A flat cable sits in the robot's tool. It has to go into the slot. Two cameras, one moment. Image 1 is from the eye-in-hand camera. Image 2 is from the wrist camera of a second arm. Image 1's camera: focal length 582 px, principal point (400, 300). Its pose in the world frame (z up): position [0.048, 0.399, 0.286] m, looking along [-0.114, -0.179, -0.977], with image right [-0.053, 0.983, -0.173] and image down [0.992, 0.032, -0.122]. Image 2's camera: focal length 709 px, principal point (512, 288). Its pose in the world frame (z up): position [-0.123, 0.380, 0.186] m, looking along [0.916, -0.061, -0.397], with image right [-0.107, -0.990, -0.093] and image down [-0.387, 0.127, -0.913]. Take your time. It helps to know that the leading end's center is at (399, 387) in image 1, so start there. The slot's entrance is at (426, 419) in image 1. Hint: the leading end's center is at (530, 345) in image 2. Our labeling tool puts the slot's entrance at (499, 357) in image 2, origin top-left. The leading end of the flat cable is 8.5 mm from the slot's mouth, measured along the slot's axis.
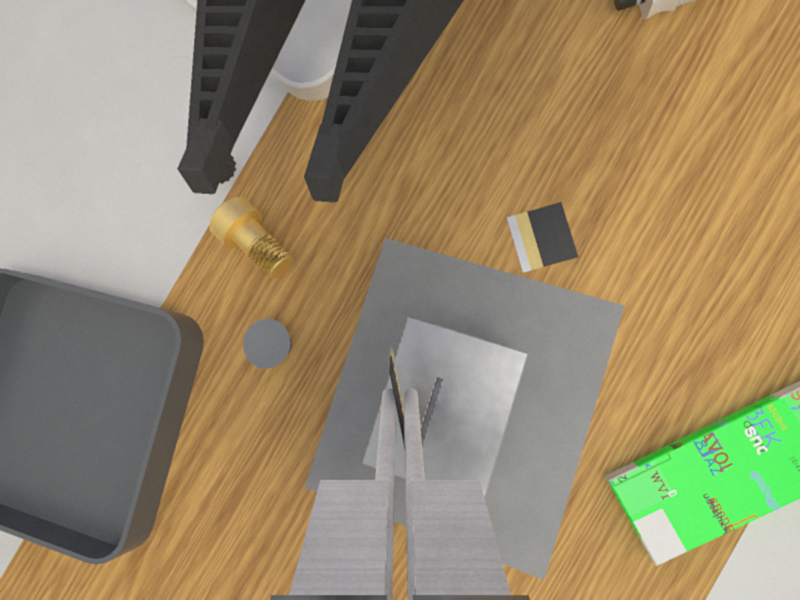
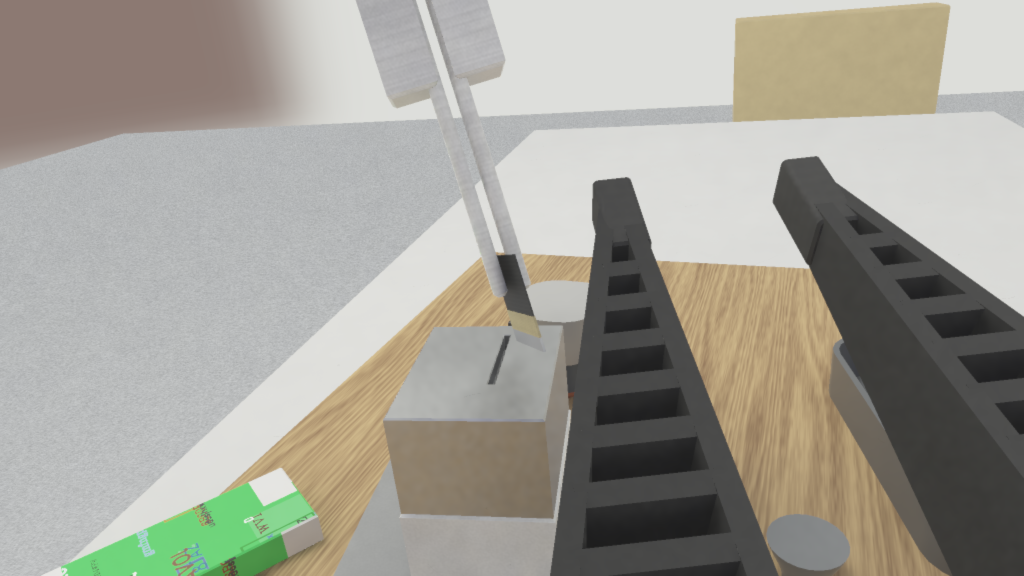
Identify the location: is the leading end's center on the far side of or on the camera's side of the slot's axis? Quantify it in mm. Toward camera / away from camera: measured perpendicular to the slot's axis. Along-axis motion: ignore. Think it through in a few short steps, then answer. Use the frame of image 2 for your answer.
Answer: Leading end at (530, 345), slot at (499, 357)
Gap along the axis ≈ 8.5 mm
Pushed straight in, it lands at (532, 371)
Its miss has a component of 17.0 px towards the camera
Scale that way ≈ 1.67 px/mm
Offset = 17.0 / 1.67 = 10.2 mm
So: Camera's side, 10.2 mm
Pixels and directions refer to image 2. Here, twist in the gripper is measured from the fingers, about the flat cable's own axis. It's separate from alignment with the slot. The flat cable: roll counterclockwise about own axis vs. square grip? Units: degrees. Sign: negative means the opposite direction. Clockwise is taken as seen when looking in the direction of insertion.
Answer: 11
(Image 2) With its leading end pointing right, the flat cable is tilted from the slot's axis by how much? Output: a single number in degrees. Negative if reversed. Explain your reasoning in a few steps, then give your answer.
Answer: Leading end at (530, 345)
20 mm back along its center line: (509, 279)
If it were straight, that would be at (524, 281)
The difference has a component of 14.3 px left
At about 3.6 px/mm, that's 14.3 / 3.6 = 4.0 mm
Its back end leans asin(4.0 / 20) = 12° that way, so its leading end points right
So: 12
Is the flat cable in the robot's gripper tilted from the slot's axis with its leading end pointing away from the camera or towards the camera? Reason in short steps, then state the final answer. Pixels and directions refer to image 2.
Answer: If it were straight, the flat cable would be seen about 62° from end-on
It's seen about 79° from end-on
Its back end leans 79 - 62 = 17° away from the camera, so its leading end points towards the camera
So: Towards
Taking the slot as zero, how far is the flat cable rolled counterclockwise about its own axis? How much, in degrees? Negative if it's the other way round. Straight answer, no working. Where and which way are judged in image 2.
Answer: 27
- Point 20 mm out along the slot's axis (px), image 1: (418, 424)
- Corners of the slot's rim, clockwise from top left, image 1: (437, 377), (442, 379), (416, 462), (411, 460)
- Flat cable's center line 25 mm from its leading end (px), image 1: (399, 416)
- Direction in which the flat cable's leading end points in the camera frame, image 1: [0.00, -0.19, 0.98]
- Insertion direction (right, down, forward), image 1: [0.17, 0.12, 0.98]
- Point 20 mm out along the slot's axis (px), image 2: (492, 297)
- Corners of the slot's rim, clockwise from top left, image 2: (504, 334), (510, 334), (494, 384), (487, 384)
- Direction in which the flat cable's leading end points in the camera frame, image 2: [0.30, 0.95, 0.11]
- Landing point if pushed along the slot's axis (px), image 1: (403, 387)
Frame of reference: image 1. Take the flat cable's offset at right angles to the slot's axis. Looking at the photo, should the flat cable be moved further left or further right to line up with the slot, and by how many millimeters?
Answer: Further right, 8.1 mm
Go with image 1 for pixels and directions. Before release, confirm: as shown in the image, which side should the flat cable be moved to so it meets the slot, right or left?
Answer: Right
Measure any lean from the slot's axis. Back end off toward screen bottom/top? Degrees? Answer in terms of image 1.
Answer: Toward screen bottom, 18°
